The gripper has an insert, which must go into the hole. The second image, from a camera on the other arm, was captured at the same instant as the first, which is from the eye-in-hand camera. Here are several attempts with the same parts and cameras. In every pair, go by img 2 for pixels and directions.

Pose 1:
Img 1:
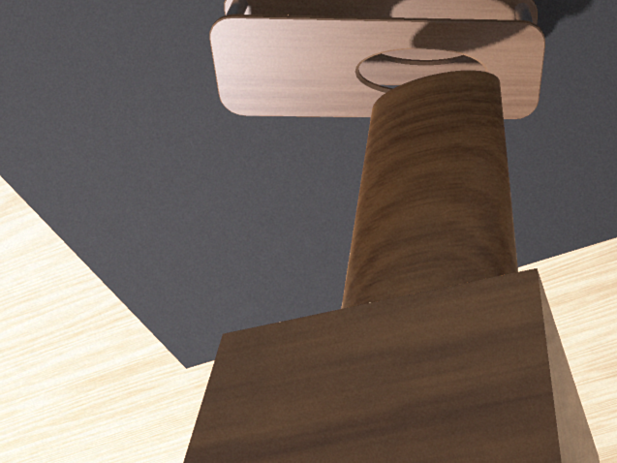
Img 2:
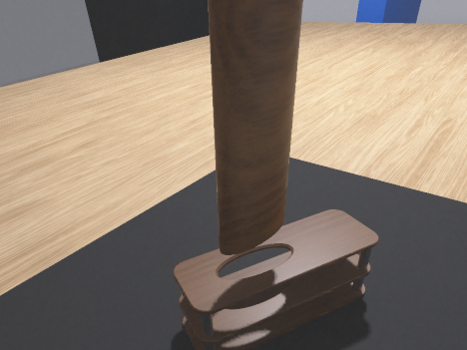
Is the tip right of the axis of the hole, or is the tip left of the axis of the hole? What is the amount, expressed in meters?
left, 0.001 m
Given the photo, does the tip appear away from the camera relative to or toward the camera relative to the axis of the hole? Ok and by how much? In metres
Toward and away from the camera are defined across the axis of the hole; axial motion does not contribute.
toward, 0.006 m
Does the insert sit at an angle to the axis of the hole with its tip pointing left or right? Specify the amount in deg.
left, 1°
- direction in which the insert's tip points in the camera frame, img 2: [0.04, 0.80, 0.59]

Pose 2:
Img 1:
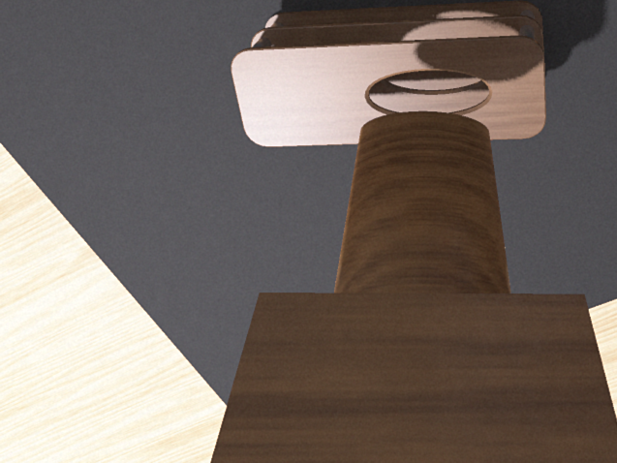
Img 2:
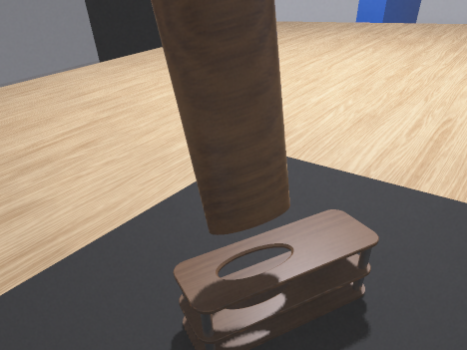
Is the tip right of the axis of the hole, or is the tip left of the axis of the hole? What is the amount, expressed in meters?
left, 0.002 m
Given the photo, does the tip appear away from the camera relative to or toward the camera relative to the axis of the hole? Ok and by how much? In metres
away, 0.001 m
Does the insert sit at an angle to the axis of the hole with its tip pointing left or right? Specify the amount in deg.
right, 7°
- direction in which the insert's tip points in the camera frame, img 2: [0.18, 0.78, 0.59]

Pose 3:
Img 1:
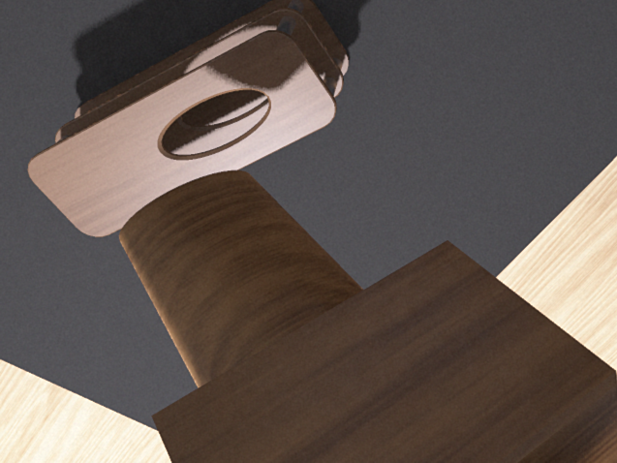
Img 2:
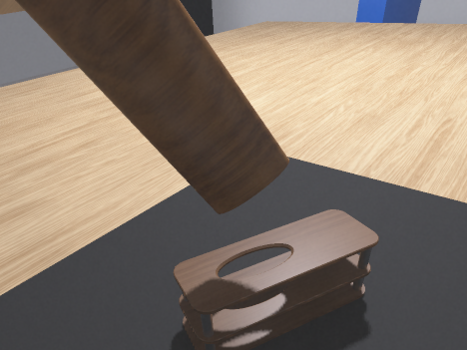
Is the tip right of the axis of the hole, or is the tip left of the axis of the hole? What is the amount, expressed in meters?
left, 0.002 m
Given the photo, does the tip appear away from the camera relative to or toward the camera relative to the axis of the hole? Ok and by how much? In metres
away, 0.007 m
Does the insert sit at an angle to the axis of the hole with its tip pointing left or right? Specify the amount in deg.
right, 33°
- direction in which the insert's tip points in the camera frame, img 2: [0.60, 0.60, 0.53]

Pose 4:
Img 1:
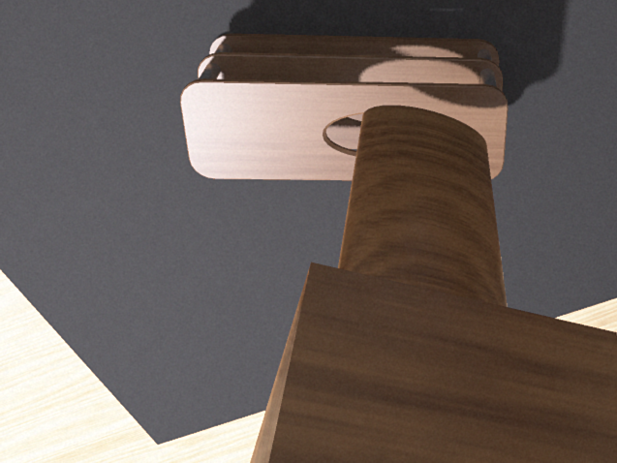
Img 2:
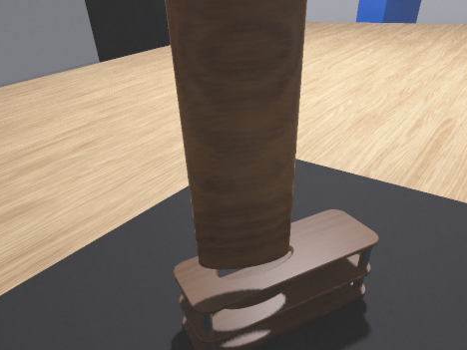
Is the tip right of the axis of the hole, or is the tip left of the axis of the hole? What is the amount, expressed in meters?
left, 0.005 m
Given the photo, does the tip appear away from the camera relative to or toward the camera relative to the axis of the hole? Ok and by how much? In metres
toward, 0.015 m
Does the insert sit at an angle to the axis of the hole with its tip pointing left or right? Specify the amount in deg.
0°
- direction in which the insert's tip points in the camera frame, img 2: [0.06, 0.80, 0.60]

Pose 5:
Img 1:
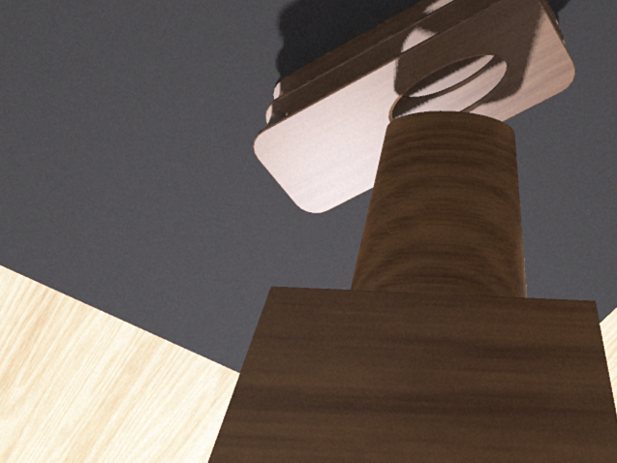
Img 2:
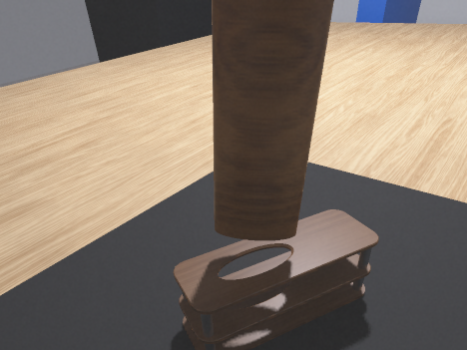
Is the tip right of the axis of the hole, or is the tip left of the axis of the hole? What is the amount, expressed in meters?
0.000 m
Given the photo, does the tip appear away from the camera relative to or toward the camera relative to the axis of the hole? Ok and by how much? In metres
away, 0.007 m
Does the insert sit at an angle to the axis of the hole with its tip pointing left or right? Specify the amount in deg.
left, 3°
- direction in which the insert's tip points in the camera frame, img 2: [0.00, 0.79, 0.61]
